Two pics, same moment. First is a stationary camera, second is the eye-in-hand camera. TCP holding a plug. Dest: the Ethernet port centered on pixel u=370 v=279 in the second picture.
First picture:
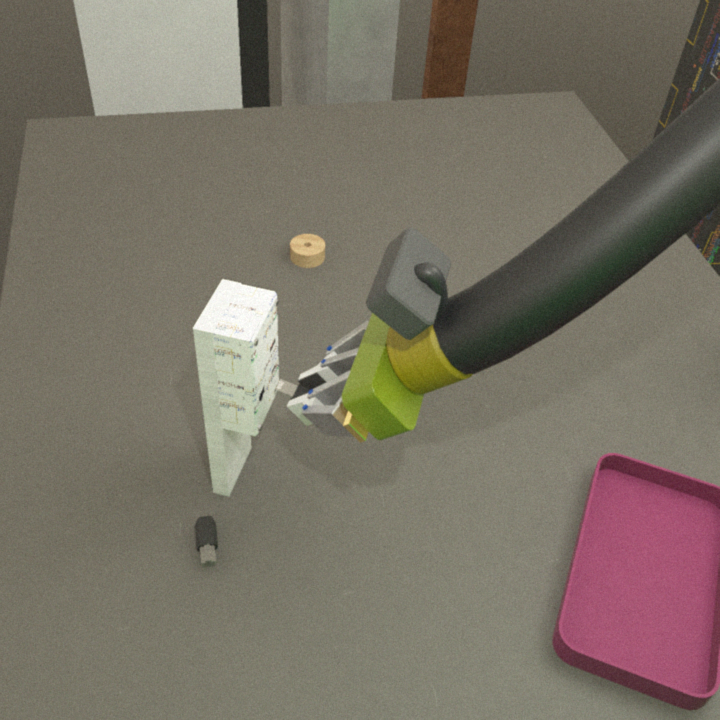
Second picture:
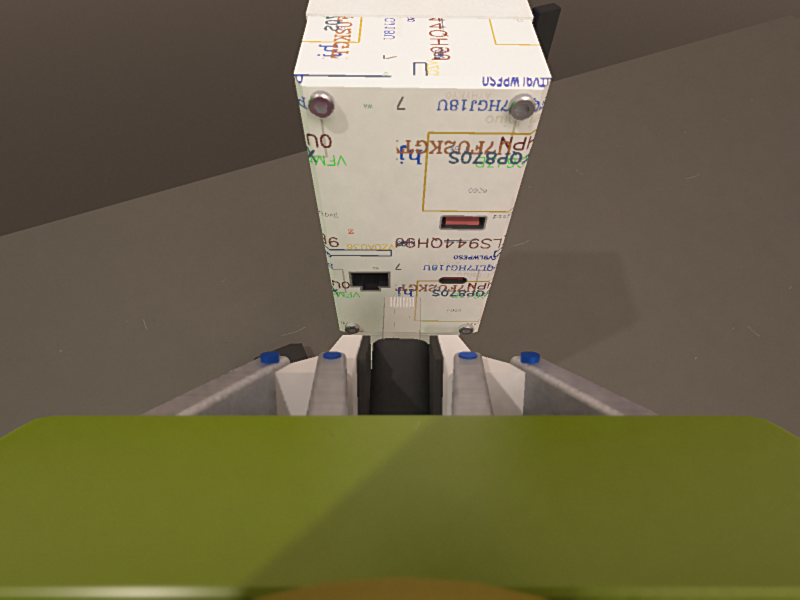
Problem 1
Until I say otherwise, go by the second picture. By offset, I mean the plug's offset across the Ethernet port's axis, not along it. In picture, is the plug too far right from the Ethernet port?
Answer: Yes

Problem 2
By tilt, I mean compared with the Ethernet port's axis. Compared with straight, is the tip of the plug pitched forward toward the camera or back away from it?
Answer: The tip is pitched forward toward the camera.

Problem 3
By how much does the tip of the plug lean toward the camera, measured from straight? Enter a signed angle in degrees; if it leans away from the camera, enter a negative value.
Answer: 11°

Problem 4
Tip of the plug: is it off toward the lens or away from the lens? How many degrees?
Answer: Toward the lens, 11°
